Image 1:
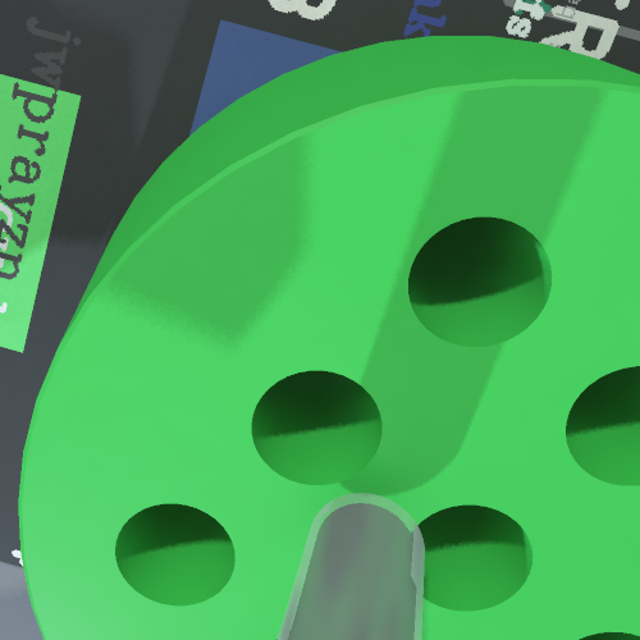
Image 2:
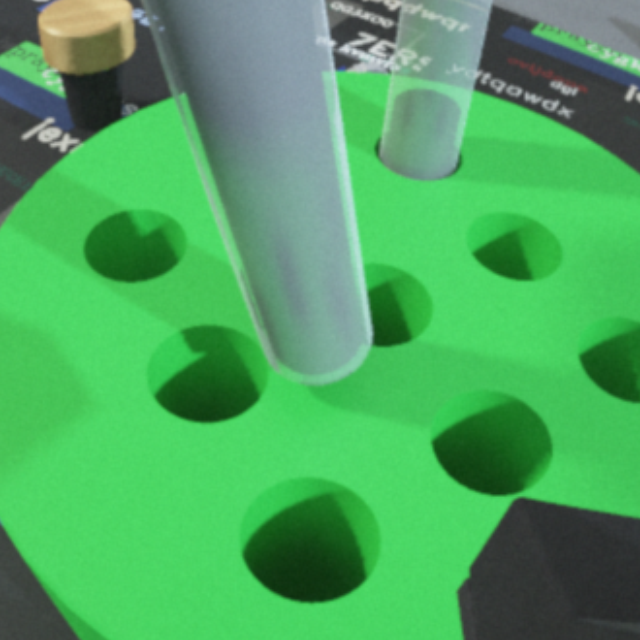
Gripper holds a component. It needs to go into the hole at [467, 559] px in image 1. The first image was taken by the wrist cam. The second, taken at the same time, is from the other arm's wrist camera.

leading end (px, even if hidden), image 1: [366, 543]
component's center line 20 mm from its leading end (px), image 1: [354, 612]
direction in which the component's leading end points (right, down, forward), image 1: [0.30, -0.17, 0.94]
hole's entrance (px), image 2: [377, 303]
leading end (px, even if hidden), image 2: [318, 340]
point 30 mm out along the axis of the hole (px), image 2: [402, 167]
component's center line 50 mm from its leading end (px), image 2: [256, 92]
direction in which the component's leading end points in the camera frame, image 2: [0.10, 0.64, 0.76]
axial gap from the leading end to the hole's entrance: 6 mm
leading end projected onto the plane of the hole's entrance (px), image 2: [315, 364]
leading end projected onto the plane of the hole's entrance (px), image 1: [362, 519]
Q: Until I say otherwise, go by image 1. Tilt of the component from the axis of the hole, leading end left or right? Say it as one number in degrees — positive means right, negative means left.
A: +8
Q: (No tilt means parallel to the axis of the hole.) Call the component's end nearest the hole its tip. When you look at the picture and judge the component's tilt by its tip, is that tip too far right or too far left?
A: The tip is too far right.
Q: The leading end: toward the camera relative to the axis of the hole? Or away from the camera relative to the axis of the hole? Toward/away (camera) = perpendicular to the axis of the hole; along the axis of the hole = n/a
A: toward
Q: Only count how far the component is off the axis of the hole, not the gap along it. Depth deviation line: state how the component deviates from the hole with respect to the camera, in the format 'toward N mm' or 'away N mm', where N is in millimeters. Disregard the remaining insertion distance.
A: toward 10 mm
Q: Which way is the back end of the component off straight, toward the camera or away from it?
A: Toward the camera, by 11°.
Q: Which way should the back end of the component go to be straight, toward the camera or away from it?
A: Away from the camera, by 11°.
